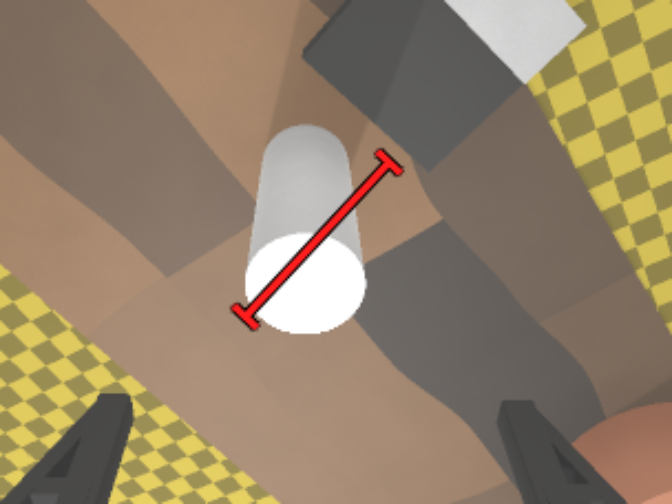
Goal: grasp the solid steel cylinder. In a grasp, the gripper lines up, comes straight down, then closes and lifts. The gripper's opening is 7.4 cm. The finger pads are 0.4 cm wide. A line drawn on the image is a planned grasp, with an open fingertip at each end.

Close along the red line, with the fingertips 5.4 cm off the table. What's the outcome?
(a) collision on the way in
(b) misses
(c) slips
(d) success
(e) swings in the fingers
d
